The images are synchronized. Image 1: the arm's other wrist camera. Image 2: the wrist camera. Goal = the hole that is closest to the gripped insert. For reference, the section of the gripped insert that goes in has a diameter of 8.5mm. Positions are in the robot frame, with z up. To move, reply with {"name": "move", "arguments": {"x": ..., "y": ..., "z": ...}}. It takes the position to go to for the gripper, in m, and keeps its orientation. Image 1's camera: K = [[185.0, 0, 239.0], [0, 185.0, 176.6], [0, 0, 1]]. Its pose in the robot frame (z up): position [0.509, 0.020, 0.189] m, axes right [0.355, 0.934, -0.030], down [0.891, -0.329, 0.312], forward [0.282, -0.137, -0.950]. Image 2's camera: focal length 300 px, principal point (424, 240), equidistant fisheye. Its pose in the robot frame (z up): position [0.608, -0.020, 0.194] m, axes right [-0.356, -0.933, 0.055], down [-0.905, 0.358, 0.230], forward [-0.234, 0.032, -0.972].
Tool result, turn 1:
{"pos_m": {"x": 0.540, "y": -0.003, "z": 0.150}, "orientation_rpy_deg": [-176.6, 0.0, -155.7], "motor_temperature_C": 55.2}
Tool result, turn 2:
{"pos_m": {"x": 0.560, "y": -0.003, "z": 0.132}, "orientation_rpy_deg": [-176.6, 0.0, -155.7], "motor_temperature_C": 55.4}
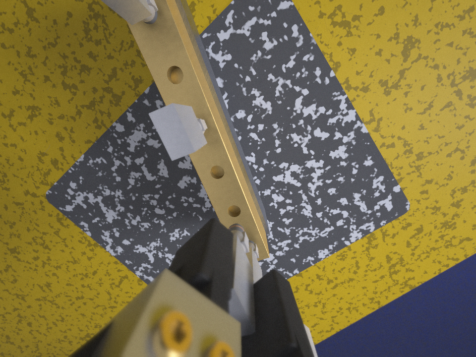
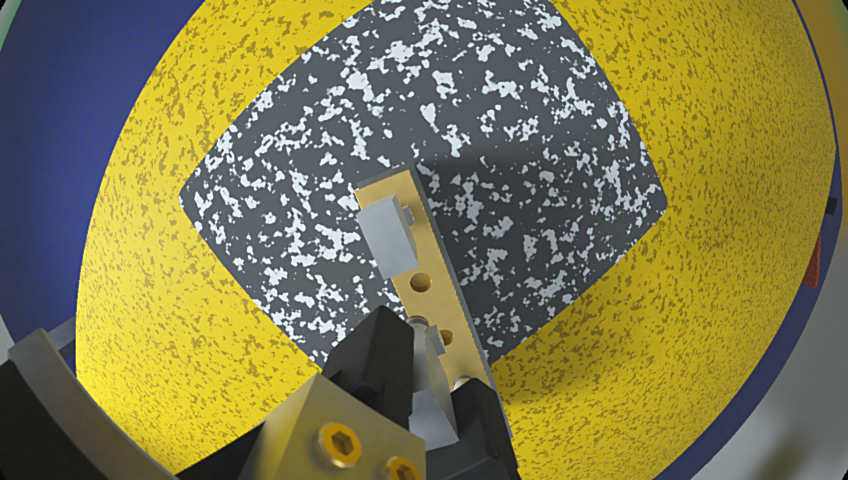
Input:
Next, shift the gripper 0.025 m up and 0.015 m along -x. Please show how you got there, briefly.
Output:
Now at {"x": 0.560, "y": -0.003, "z": 0.132}
Move by {"x": -0.015, "y": 0.000, "z": 0.025}
x: 0.560 - 0.015 = 0.545
y: -0.003 + 0.000 = -0.003
z: 0.132 + 0.025 = 0.157
=> {"name": "move", "arguments": {"x": 0.545, "y": -0.003, "z": 0.157}}

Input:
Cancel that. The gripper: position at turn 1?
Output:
{"x": 0.540, "y": -0.003, "z": 0.150}

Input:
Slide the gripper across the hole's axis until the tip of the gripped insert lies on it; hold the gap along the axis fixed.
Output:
{"name": "move", "arguments": {"x": 0.563, "y": -0.007, "z": 0.132}}
